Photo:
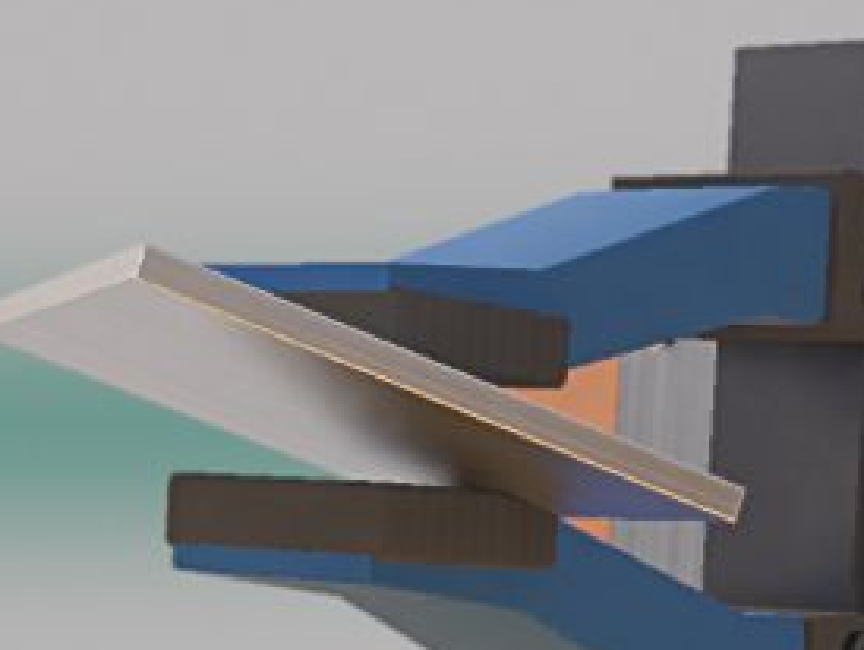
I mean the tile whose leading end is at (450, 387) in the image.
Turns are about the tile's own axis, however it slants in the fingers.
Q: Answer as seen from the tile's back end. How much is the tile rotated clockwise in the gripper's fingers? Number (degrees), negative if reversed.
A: -17

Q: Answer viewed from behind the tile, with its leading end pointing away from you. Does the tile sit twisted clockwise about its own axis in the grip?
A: no

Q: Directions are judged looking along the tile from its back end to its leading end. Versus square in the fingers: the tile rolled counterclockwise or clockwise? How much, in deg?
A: counterclockwise, 17°

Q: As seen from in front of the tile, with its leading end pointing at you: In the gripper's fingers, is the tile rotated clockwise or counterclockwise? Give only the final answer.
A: clockwise

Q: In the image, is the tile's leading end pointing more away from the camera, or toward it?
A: toward
